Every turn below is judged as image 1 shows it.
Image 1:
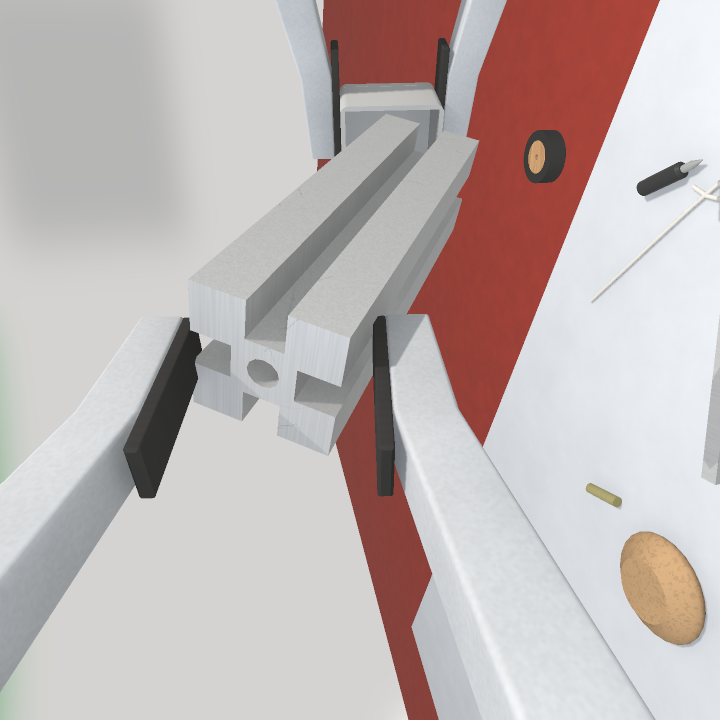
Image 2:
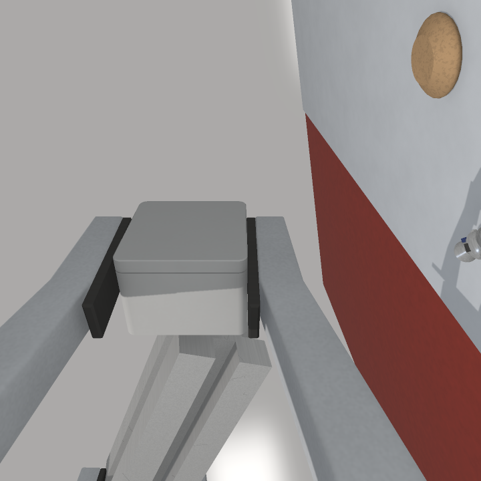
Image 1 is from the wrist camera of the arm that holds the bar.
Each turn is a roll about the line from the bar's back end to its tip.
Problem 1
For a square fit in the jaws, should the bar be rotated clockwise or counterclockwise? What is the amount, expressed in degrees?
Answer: 10° counterclockwise
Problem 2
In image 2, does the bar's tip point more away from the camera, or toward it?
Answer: toward
